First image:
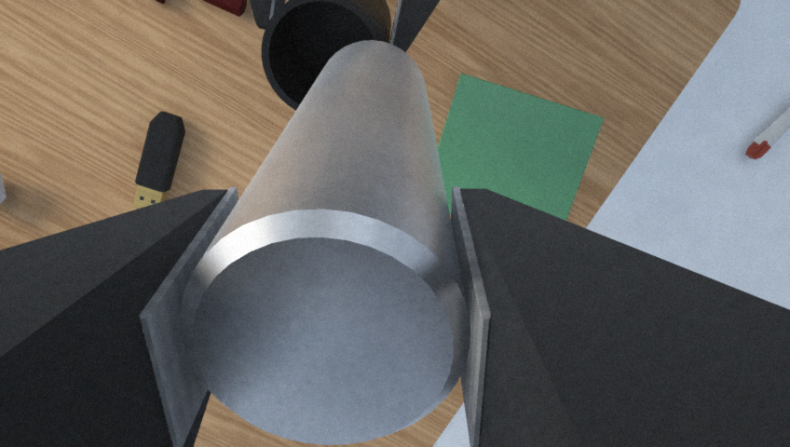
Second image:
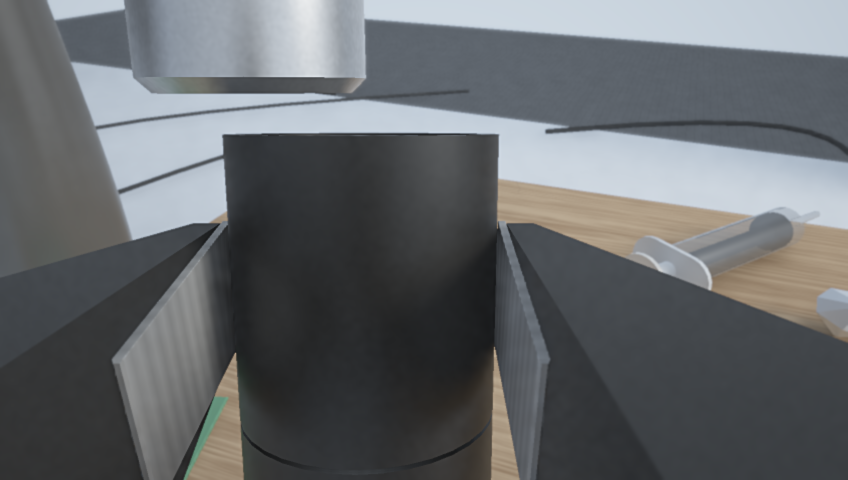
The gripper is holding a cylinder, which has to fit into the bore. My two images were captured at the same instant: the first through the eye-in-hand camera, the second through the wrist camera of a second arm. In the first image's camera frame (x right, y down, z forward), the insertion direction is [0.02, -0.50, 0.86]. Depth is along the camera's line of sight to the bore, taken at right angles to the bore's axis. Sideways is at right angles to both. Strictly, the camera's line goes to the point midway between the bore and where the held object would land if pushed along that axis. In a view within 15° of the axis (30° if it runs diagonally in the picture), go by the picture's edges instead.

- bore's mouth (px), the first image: (323, 59)
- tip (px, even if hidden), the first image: (372, 95)
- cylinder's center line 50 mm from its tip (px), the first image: (361, 152)
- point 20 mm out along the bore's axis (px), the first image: (313, 78)
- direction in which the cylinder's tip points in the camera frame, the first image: [0.01, -0.44, 0.90]
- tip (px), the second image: (256, 92)
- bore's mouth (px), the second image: (363, 133)
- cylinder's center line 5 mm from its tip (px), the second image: (253, 56)
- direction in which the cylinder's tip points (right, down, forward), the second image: [0.00, 0.97, 0.25]
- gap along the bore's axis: 5.7 mm
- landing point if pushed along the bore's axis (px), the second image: (258, 133)
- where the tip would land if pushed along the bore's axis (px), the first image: (373, 89)

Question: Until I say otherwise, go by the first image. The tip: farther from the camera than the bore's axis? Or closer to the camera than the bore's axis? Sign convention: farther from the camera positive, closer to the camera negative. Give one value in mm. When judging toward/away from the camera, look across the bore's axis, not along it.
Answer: 3.0

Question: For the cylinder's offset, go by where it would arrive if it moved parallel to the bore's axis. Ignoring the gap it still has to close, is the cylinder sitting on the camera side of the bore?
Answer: No

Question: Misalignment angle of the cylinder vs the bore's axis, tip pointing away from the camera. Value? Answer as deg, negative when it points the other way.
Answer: 4

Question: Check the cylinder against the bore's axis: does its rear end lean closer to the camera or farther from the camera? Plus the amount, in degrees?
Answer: closer, 4°
